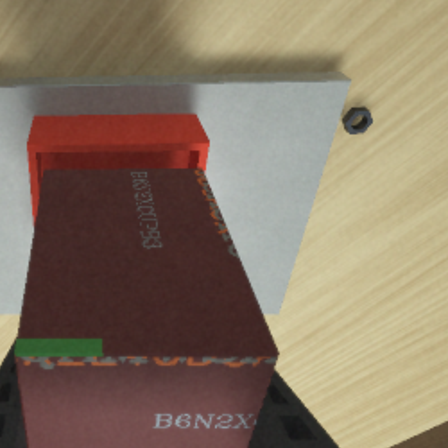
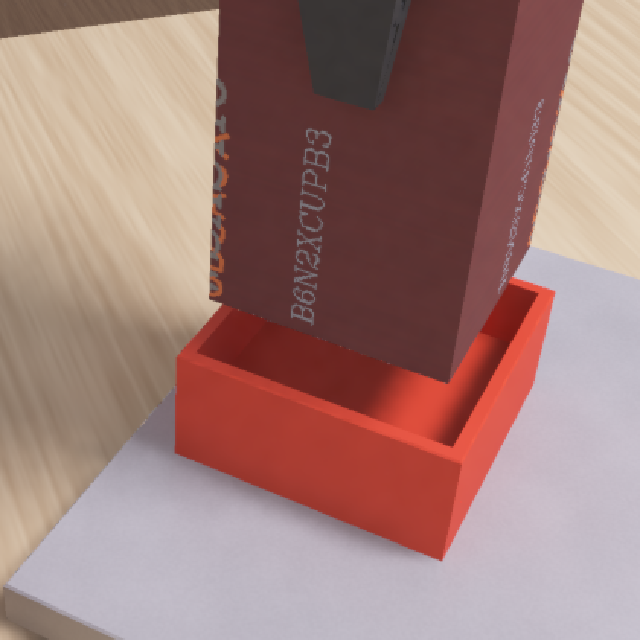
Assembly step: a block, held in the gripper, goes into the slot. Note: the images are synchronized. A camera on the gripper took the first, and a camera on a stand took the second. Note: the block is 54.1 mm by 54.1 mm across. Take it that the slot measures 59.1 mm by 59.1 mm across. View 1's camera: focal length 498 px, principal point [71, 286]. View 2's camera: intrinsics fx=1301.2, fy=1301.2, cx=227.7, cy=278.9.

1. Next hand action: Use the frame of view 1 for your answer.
It's lined up and straight, so push it straight in.

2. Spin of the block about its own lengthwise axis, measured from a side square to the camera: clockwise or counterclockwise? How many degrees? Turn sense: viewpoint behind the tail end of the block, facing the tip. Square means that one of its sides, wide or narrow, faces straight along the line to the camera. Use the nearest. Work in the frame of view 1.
clockwise, 6°
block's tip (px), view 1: [119, 235]
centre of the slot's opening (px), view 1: [115, 222]
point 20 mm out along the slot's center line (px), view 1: [117, 250]
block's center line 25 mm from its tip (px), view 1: [123, 275]
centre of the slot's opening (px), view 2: [373, 321]
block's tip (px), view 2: [374, 274]
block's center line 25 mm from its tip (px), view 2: [387, 179]
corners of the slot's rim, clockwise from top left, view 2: [310, 219], [539, 292], [452, 448], [195, 352]
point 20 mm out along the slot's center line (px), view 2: [383, 249]
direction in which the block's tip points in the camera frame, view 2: [-0.04, 0.80, 0.60]
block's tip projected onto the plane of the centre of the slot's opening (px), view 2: [369, 316]
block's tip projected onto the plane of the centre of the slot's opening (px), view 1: [118, 218]
